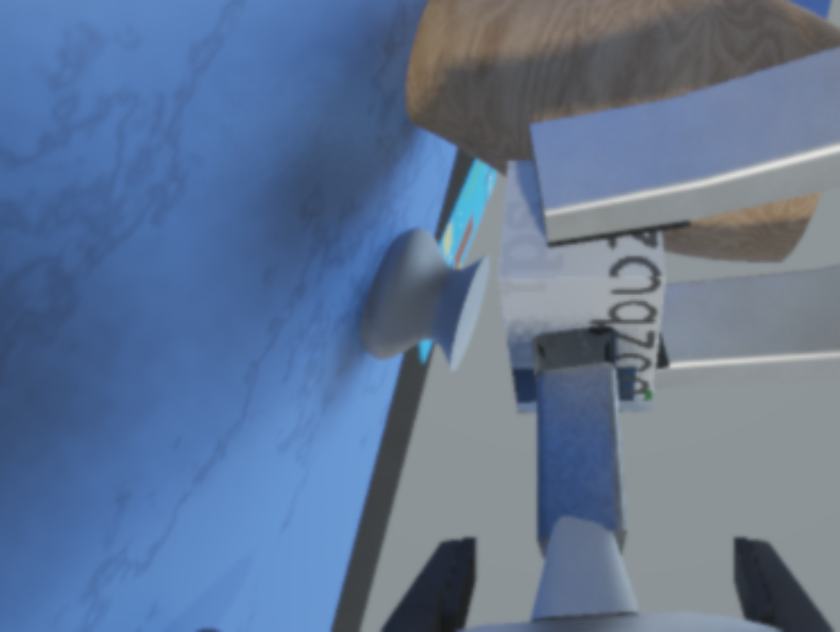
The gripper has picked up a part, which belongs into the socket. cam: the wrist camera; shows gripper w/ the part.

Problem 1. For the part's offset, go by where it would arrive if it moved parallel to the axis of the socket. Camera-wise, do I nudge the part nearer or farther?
farther
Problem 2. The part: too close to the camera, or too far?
Too close
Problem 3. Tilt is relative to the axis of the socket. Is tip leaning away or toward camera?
toward
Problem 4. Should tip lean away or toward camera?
away
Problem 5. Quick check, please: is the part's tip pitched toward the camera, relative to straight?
Yes
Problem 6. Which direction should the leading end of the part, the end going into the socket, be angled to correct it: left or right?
right
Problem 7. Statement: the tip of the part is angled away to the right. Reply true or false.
false
